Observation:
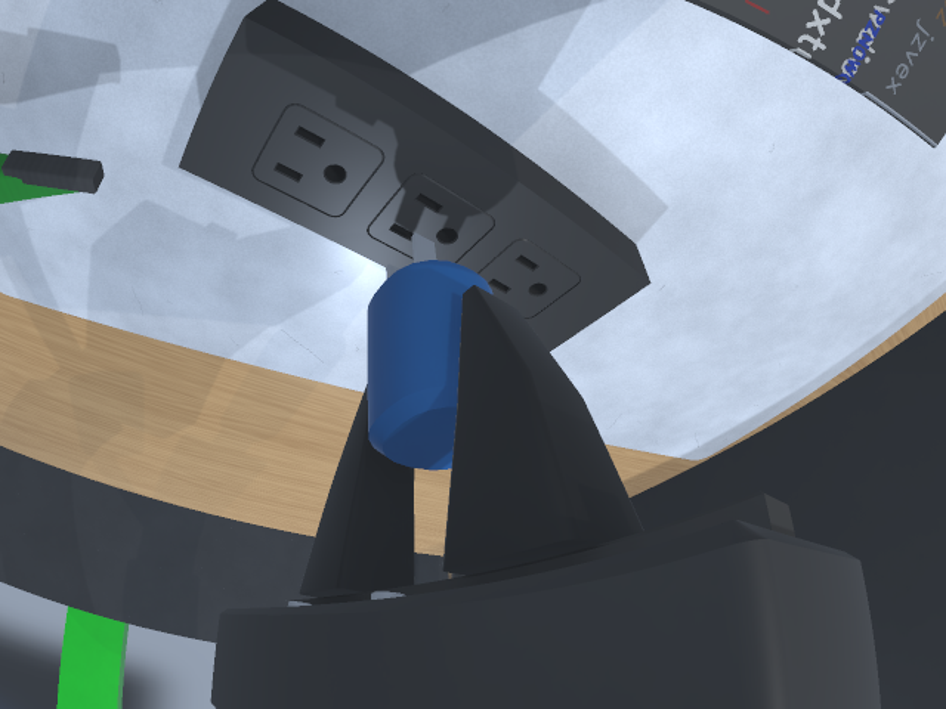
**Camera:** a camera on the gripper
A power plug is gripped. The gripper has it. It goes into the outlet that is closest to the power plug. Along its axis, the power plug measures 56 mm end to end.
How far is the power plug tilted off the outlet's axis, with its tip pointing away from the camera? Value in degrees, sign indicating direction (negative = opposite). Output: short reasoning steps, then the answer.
Tip at [424, 261]
50 mm back along its center line: [442, 415]
If it were straight, that would be at [419, 421]
The difference has a component of 4.9 px toward the camera
At about 2.26 px/mm, that's 4.9 / 2.26 = 2.2 mm
Its rear end leans asin(2.2 / 50) = 3° that way, so its tip points away from the camera
Answer: +3
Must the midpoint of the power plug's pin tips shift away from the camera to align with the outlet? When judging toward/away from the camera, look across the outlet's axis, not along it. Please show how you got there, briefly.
Tip at [424, 261], outlet at [430, 226]
Gap along the axis ≈ 7.9 mm
Pushed straight in, it lands at [425, 243]
Its miss has a component of 16.4 px away from the camera
Scale that way ≈ 2.68 px/mm
Offset = 16.4 / 2.68 = 6.1 mm
Answer: No
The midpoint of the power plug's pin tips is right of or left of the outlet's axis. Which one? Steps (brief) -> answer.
Tip at [424, 261], outlet at [430, 226]
Gap along the axis ≈ 7.9 mm
Pushed straight in, it lands at [425, 243]
Its miss has a component of 4.0 px left
Scale that way ≈ 3.51 px/mm
Offset = 4.0 / 3.51 = 1.1 mm
Answer: Left
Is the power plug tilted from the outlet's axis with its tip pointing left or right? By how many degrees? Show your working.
Tip at [424, 261]
50 mm back along its center line: [442, 415]
If it were straight, that would be at [419, 421]
The difference has a component of 22.8 px right
At about 4.67 px/mm, that's 22.8 / 4.67 = 4.9 mm
Its rear end leans asin(4.9 / 50) = 6° that way, so its tip points left
Answer: 6 degrees left
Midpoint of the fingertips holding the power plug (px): [438, 341]
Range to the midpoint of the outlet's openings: 14.0 cm
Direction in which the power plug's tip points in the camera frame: [-0.14, -0.78, 0.61]
